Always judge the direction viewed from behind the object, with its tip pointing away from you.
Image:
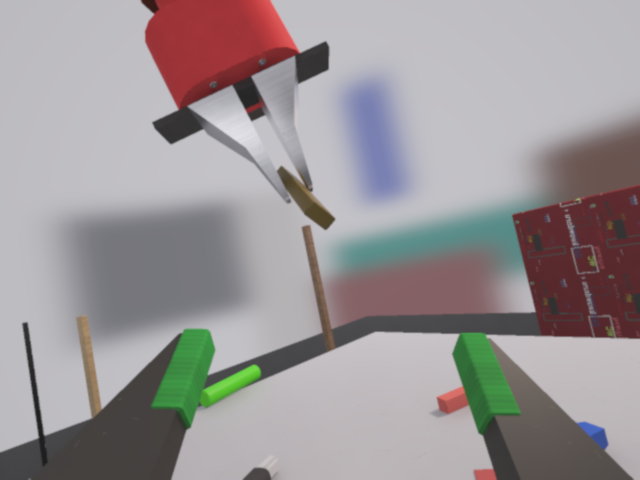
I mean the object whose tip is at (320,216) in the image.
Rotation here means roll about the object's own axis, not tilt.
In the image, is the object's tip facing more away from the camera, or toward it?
Toward

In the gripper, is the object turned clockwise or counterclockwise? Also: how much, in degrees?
25° clockwise

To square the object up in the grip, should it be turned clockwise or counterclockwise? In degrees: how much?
25° counterclockwise
